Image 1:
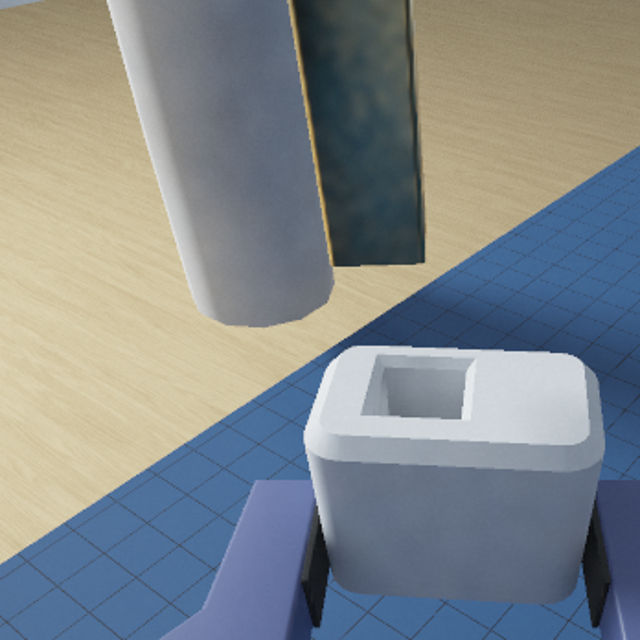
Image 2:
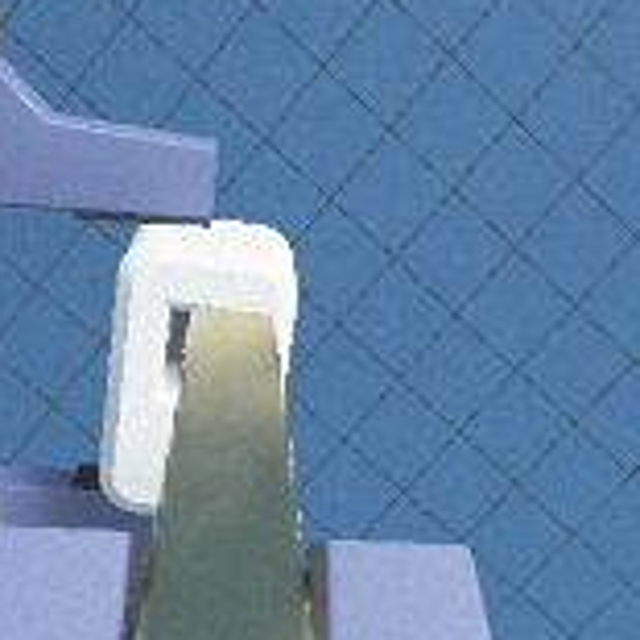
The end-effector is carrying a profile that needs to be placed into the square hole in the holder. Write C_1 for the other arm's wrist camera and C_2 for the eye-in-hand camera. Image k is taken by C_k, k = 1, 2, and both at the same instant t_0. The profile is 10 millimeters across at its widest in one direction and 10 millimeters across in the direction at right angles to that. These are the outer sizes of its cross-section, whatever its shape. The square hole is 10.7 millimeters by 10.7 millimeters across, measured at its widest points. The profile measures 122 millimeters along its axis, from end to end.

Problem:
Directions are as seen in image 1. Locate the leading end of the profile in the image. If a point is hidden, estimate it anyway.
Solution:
[380, 244]
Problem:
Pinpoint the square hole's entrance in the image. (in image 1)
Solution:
[421, 385]
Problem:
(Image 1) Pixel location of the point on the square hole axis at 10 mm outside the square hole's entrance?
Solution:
[417, 309]
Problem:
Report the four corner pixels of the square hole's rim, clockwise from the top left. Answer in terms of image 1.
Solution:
[384, 359], [466, 362], [461, 413], [371, 409]
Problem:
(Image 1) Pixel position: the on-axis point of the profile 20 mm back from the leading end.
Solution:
[356, 15]
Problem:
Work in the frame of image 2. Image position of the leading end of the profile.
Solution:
[231, 355]
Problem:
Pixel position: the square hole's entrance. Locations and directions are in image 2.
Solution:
[206, 357]
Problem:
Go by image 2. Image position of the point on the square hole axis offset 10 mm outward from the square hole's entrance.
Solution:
[203, 375]
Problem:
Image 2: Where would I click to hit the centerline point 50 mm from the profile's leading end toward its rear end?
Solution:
[228, 466]
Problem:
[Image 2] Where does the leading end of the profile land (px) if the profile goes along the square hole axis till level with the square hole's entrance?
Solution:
[233, 327]
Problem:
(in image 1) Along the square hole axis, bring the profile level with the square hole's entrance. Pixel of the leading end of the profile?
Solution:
[390, 370]
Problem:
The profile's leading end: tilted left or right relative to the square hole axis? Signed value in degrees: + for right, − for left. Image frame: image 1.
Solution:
1
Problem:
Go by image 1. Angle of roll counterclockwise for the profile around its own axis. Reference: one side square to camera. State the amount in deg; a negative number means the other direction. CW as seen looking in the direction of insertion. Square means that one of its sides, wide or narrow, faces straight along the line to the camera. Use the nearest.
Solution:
-6
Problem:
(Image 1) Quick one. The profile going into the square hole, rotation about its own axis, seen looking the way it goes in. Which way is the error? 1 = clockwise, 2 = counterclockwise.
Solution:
2
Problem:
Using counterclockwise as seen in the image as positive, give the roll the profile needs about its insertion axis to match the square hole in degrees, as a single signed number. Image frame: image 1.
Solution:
-5
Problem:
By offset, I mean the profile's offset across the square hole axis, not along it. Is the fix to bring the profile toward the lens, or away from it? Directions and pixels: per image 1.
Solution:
Toward the lens, 4 mm.
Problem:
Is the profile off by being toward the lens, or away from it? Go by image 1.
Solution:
Away from the lens, 4 mm.
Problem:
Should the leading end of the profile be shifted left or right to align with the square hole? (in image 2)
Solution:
Left
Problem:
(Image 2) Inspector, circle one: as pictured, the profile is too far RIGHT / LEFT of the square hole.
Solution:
Right
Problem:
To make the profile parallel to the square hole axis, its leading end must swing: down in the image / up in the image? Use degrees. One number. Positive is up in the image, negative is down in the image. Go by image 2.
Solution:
1
